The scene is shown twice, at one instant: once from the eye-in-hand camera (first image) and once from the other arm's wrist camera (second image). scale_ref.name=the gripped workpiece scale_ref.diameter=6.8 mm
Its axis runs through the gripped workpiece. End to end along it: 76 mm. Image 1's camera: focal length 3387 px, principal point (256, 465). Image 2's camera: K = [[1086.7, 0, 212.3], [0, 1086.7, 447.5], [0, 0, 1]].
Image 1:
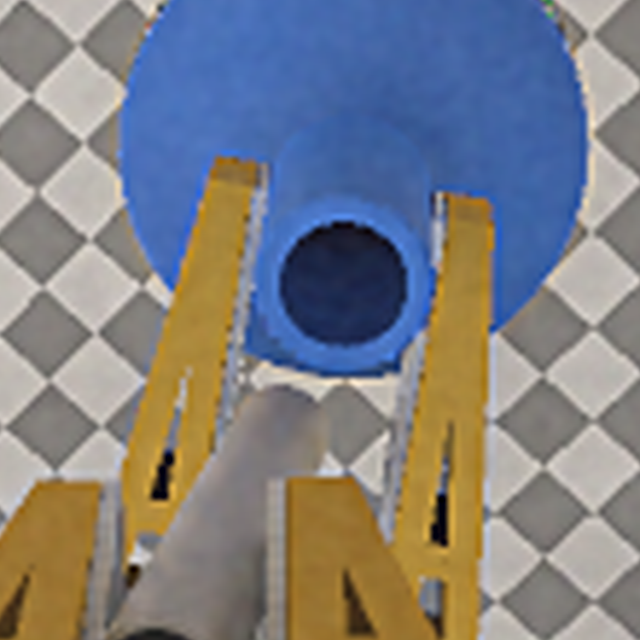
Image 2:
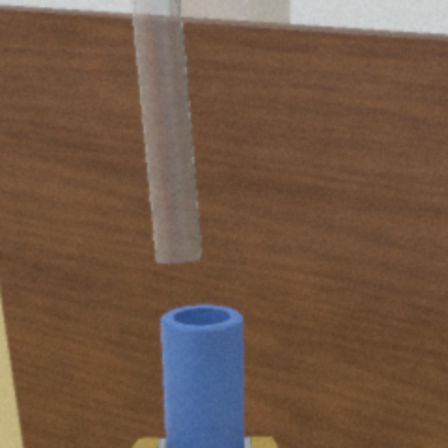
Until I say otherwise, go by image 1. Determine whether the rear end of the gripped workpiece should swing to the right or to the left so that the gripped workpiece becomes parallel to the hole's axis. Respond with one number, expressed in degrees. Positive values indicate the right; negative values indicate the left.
2
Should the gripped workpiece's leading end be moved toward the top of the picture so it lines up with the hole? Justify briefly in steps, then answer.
Tip at (281, 433), hole at (343, 284)
Gap along the axis ≈ 11.3 mm
Pushed straight in, it lands at (286, 389)
Its miss has a component of 105.3 px toward the bottom of the picture
Scale that way ≈ 13.57 px/mm
Offset = 105.3 / 13.57 = 7.8 mm
Final answer: yes
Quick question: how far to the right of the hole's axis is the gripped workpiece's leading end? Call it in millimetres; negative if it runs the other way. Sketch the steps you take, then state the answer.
Tip at (281, 433), hole at (343, 284)
Gap along the axis ≈ 11.3 mm
Pushed straight in, it lands at (286, 389)
Its miss has a component of 57.0 px to the left
Scale that way ≈ 14.0 px/mm
Offset = 57.0 / 14.0 = 4.1 mm
Final answer: -4.1
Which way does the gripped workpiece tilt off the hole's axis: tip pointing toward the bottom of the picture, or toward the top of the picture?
down
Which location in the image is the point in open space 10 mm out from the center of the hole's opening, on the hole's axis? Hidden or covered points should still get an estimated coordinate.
(341, 319)
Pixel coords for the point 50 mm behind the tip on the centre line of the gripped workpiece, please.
(210, 578)
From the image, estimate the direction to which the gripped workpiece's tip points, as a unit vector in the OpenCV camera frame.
[0.08, -0.17, 0.98]
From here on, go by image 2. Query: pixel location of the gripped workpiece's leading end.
(179, 259)
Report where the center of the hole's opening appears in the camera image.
(201, 316)
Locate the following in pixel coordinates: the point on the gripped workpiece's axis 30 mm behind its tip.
(159, 44)
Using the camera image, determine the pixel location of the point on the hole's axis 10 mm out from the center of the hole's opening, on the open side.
(200, 254)
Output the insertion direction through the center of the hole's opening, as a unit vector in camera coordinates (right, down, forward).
[0.02, 0.91, 0.41]
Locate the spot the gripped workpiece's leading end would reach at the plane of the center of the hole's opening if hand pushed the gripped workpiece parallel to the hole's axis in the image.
(181, 333)
